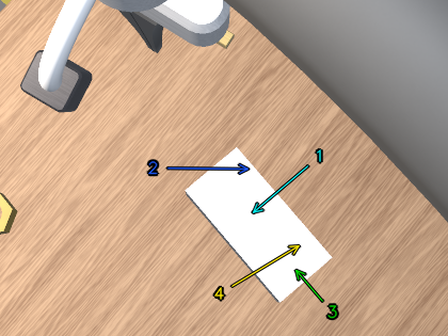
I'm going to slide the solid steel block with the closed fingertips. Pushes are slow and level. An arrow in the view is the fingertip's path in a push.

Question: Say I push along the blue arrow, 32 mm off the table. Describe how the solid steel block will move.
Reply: It slides, and turns clockwise by about 20° (seen from above).
